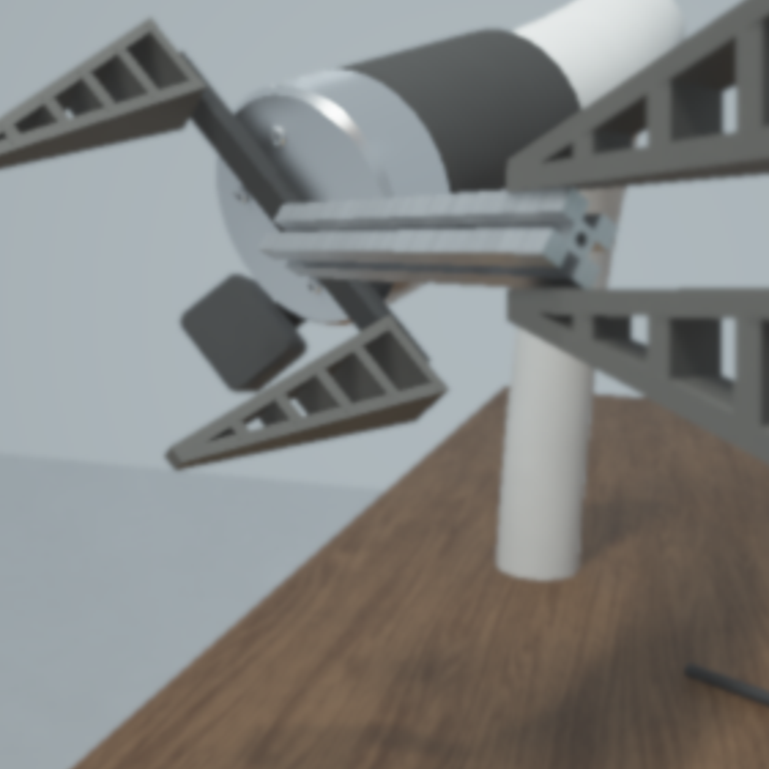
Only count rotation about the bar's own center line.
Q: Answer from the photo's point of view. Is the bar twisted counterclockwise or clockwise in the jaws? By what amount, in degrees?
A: Clockwise, 30 deg
